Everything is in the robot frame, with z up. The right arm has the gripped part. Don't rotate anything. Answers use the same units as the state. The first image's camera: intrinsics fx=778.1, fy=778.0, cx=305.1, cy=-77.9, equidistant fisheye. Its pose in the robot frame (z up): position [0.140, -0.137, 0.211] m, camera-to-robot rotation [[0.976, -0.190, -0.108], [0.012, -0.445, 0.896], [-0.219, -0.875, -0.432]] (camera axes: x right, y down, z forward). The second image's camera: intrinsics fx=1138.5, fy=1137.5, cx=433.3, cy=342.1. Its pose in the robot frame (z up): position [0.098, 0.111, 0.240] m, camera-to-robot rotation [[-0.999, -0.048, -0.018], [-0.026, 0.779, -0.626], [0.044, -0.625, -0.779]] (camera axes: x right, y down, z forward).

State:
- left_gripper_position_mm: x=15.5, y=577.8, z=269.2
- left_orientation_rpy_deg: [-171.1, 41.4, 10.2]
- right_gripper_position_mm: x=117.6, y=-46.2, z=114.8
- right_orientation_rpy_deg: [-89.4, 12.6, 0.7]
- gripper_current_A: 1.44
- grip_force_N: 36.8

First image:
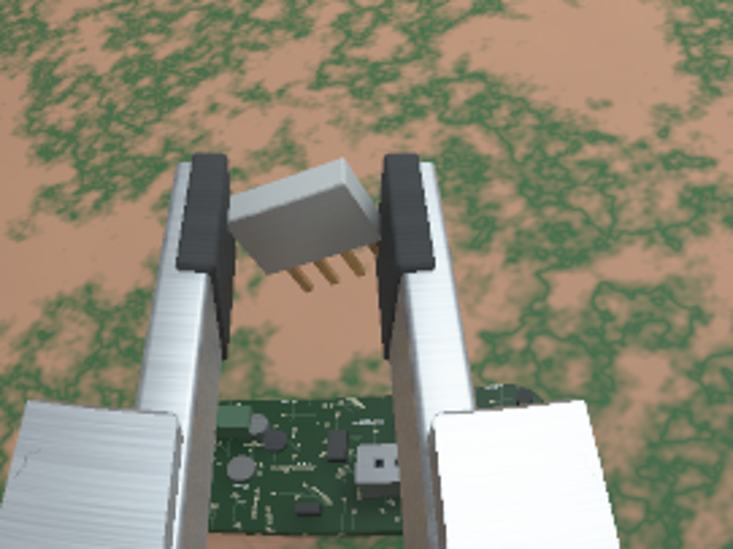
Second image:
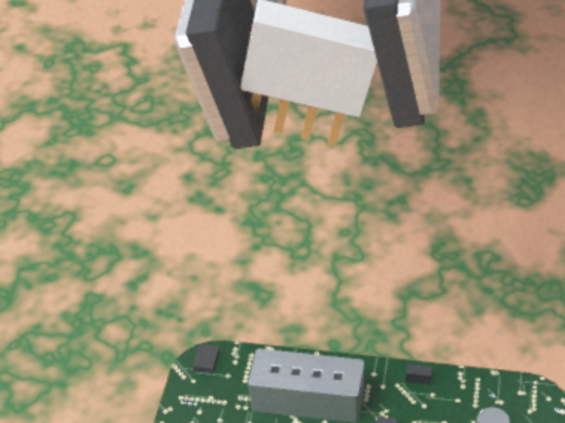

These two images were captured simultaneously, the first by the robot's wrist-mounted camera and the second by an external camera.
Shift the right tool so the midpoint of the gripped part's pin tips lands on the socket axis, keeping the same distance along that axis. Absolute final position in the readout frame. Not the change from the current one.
x=118.5, y=-49.7, z=114.8
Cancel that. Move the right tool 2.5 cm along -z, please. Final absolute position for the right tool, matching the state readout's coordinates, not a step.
x=117.6, y=-46.2, z=89.8
